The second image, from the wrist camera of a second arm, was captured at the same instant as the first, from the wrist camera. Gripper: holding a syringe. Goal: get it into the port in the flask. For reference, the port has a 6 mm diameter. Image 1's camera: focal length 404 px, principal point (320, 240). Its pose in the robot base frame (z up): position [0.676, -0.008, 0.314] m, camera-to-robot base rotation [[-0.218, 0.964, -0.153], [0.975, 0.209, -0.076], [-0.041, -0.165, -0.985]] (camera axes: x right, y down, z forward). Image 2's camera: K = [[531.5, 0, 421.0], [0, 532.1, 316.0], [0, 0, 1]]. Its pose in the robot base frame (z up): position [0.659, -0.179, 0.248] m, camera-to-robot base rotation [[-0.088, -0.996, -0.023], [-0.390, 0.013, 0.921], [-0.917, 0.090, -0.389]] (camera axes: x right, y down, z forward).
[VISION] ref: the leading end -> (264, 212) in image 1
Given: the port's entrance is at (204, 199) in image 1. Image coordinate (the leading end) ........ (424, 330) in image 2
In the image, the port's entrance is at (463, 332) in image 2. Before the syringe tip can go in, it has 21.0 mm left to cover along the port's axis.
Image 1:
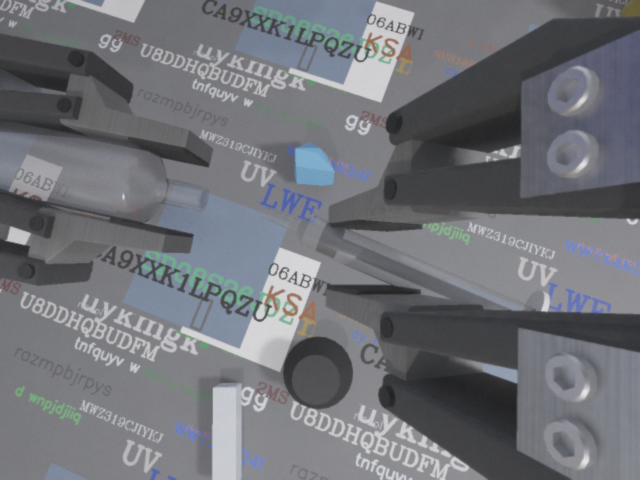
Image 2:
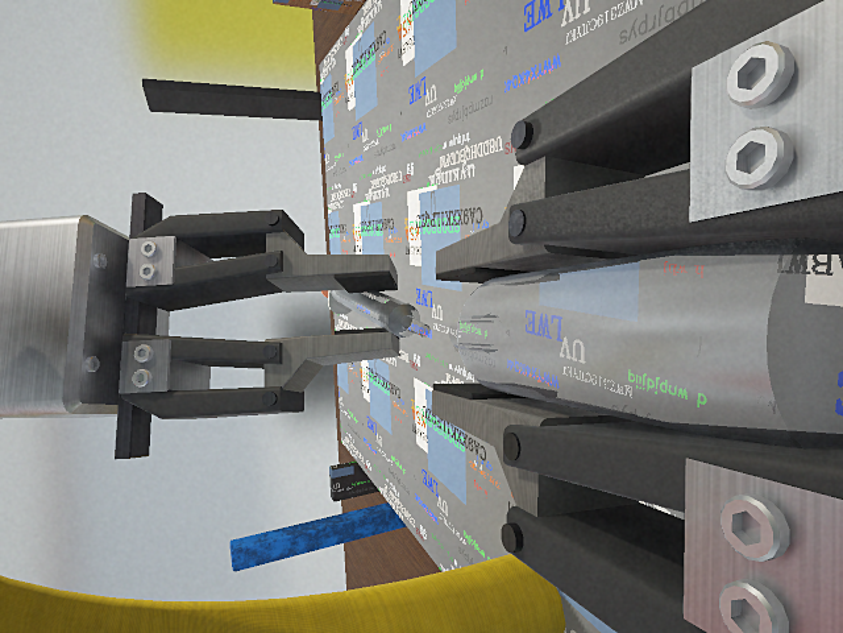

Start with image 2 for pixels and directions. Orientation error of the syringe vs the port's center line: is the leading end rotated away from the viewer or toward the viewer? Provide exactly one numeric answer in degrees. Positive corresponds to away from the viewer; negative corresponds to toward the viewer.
1
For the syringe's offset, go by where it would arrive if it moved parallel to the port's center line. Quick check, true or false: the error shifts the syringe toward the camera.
True
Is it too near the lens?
Yes
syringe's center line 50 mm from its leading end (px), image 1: (409, 273)
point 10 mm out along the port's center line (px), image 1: (232, 205)
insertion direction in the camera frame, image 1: [-0.97, -0.21, 0.09]
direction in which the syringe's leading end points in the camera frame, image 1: [-0.91, -0.39, 0.11]
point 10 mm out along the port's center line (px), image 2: (446, 332)
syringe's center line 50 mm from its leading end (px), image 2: (370, 303)
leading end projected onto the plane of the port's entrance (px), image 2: (458, 331)
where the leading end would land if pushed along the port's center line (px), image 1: (202, 199)
